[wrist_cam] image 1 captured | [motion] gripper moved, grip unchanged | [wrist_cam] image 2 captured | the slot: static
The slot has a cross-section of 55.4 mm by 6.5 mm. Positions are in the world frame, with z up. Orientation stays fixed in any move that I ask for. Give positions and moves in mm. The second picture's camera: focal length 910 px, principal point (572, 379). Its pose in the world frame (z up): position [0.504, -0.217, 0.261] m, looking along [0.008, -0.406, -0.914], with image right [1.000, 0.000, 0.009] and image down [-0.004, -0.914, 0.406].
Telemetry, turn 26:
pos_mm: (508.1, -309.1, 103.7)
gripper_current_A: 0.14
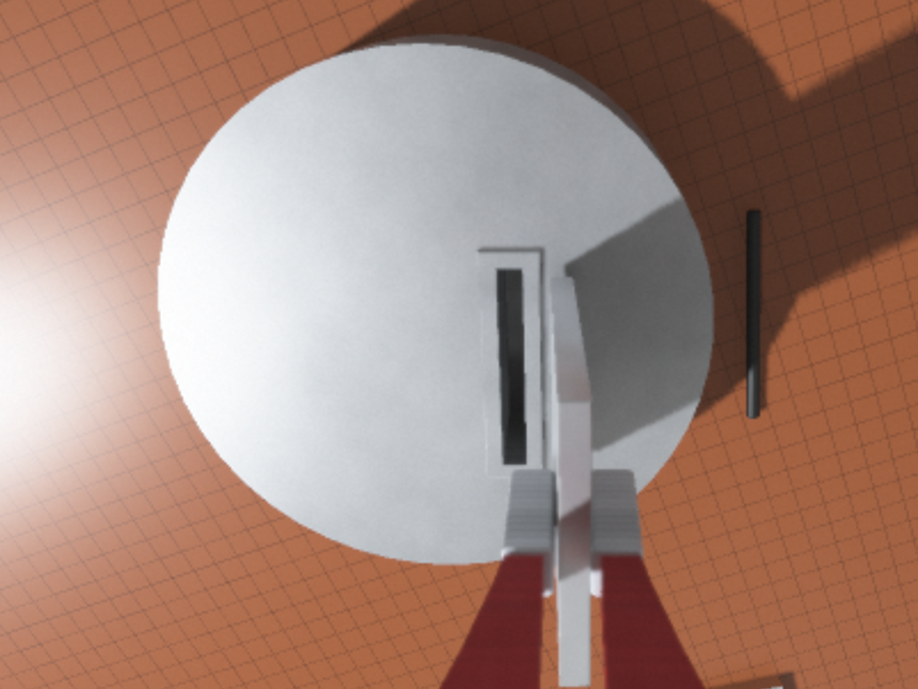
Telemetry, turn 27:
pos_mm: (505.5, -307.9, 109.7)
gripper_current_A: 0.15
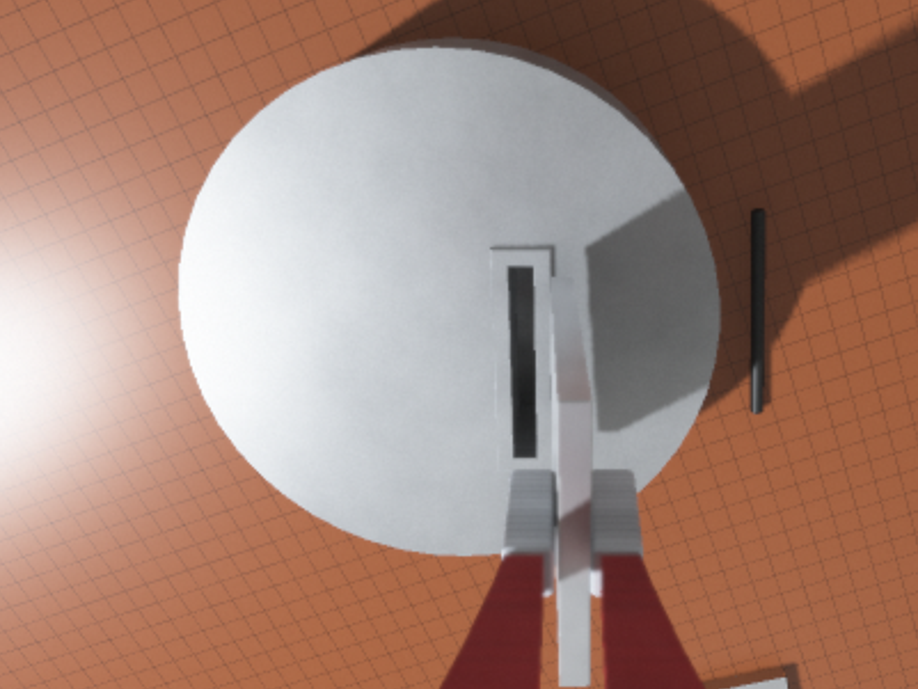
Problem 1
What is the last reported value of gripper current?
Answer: 0.15 A

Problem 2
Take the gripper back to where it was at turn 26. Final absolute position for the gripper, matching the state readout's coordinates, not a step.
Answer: (508.1, -309.1, 103.7)

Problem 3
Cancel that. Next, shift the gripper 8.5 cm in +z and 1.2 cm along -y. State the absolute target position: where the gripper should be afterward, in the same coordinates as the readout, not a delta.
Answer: (505.5, -319.9, 194.7)
